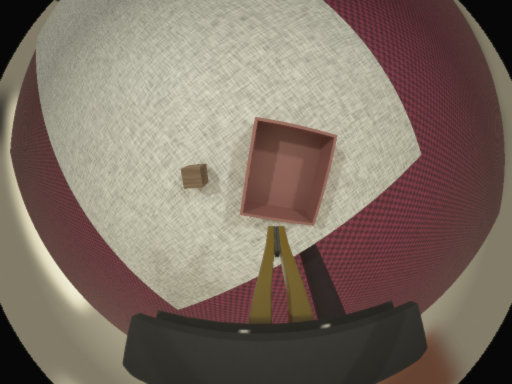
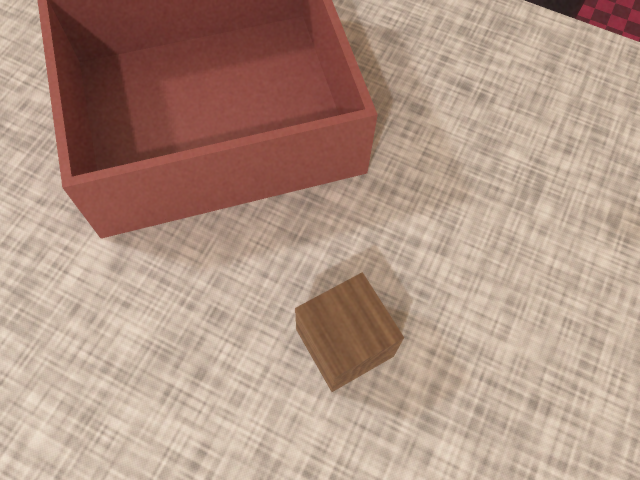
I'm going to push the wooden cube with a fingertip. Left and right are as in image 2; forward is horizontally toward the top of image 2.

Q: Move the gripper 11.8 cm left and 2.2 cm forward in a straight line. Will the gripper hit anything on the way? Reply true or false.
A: false
